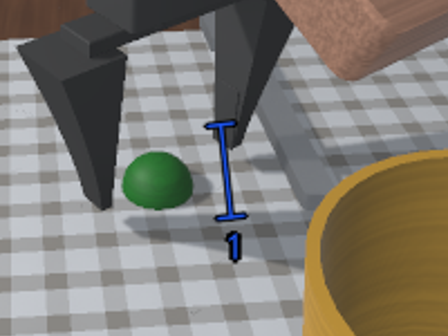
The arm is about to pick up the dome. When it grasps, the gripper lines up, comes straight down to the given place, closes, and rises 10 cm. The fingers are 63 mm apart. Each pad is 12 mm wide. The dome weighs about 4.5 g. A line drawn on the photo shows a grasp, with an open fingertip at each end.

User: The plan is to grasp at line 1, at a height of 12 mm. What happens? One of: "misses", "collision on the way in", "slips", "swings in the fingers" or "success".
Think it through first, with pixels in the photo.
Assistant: Open fingertips: (231, 217) and (220, 124)
Way in: clear.
Between the pads: nothing. They close 12 mm to the side of it.
Answer: misses
